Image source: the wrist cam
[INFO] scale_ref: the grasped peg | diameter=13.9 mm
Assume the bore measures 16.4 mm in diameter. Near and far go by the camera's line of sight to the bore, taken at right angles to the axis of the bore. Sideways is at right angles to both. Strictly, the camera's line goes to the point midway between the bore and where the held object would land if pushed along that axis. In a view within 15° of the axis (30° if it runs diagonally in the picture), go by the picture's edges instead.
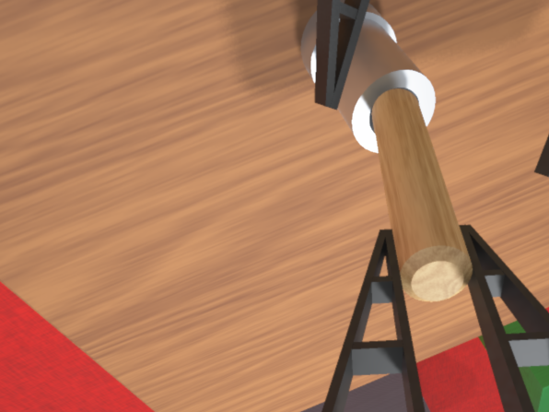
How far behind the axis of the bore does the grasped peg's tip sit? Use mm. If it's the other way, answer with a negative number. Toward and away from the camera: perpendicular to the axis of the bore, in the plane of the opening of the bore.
-3.7
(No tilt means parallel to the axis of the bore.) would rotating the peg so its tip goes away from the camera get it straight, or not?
no
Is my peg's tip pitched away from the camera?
Yes.
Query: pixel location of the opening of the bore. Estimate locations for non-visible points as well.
x=394, y=113
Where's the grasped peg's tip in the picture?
x=395, y=109
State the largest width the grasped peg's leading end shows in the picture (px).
35
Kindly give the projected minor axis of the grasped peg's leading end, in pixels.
32
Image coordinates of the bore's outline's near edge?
x=380, y=95
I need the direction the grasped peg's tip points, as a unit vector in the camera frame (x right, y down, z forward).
[-0.03, -0.69, 0.72]
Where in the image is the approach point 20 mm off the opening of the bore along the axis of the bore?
x=422, y=151
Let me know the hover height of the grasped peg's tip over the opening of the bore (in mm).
3.4
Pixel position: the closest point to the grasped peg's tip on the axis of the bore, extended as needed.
x=398, y=119
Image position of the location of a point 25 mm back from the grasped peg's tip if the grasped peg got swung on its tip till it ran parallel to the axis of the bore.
x=431, y=159
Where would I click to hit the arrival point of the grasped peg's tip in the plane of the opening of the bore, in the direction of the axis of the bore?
x=390, y=103
